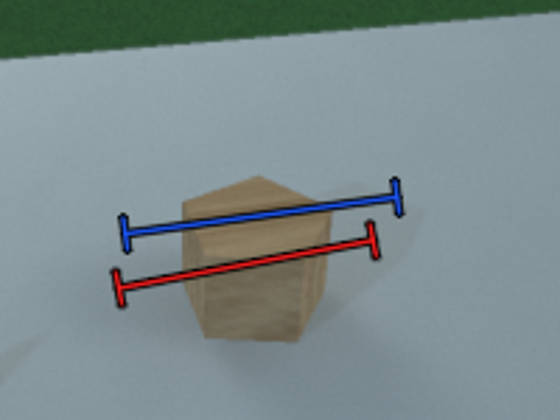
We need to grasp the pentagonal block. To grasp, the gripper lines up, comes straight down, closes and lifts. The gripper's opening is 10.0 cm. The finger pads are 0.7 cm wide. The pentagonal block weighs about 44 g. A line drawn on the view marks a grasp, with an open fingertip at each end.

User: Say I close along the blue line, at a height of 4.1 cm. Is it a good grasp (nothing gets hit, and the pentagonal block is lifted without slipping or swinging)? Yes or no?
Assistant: No
